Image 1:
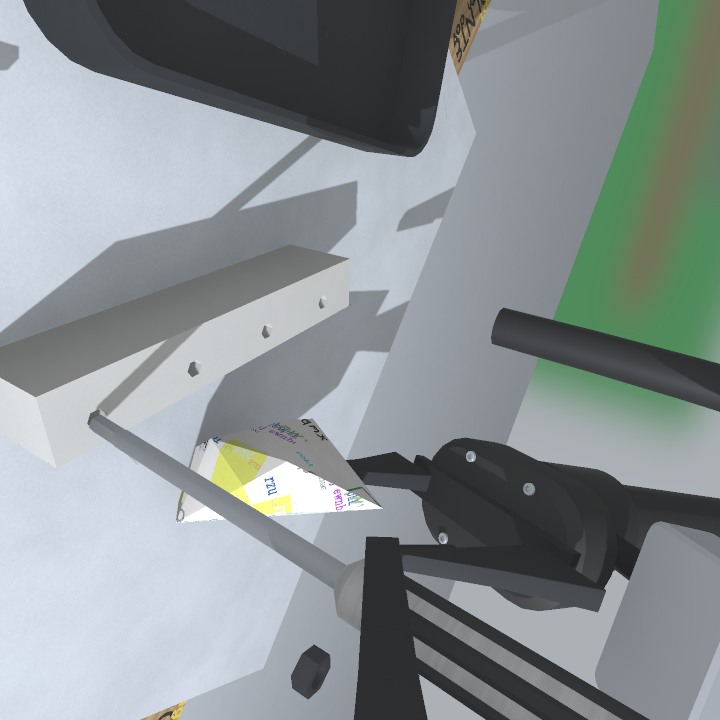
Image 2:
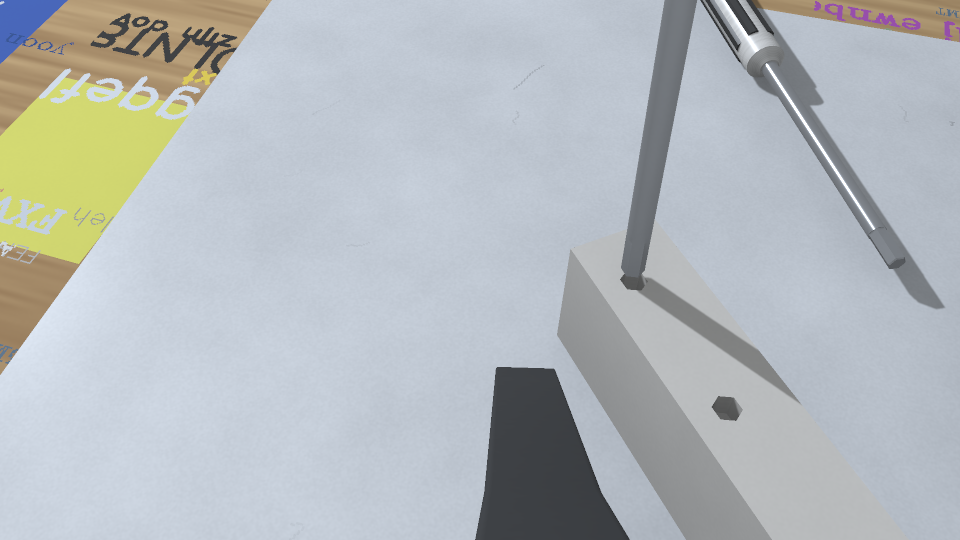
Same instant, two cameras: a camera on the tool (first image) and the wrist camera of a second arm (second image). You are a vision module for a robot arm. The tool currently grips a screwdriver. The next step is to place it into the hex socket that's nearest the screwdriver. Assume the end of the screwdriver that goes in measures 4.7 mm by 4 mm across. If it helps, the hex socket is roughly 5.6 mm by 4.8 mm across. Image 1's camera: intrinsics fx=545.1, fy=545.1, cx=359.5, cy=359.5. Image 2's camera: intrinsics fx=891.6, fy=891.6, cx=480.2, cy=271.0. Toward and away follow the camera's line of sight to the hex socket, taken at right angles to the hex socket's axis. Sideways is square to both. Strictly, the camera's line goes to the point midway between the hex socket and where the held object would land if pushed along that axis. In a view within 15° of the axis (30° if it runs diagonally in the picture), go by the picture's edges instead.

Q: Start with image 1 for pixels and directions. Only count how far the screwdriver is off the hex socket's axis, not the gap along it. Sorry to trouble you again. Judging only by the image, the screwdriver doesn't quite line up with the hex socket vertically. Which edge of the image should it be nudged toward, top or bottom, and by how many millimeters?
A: Top, 0.9 mm

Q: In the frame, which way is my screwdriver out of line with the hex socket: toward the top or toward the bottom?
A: bottom

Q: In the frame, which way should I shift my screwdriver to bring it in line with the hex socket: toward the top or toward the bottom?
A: top

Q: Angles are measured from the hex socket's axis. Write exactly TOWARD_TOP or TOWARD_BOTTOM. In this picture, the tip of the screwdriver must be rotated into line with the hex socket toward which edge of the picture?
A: TOWARD_BOTTOM

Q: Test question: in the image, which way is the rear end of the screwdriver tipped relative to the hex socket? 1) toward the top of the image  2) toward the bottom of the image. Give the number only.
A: 2

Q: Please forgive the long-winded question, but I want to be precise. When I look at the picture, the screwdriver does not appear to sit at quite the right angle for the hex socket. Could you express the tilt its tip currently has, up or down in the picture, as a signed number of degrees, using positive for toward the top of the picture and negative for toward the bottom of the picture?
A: +2.6°

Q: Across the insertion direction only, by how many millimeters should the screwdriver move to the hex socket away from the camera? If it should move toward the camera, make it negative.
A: +0.9 mm

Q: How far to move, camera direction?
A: 0.9 mm away from the camera.

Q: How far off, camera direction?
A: 0.9 mm too close to the camera.
